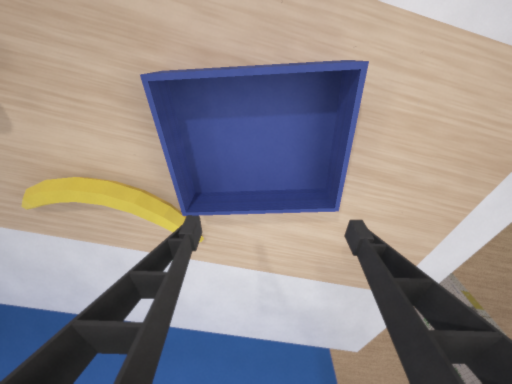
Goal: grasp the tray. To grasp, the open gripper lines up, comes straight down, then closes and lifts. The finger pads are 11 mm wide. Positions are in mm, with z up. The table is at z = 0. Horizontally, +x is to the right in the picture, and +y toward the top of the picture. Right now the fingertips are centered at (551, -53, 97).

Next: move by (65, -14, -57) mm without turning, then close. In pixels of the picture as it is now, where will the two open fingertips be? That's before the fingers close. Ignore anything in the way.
(298, 192) and (398, 194)

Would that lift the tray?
No.

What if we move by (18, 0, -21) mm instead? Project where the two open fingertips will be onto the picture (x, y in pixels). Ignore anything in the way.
(236, 203) and (363, 206)

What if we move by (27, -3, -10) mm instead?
(249, 217) and (383, 221)
